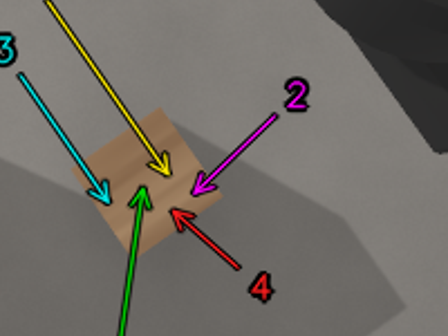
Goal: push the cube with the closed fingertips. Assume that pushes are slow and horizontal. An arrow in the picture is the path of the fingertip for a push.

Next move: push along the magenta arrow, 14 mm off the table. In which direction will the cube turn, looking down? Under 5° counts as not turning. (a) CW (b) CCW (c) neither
a
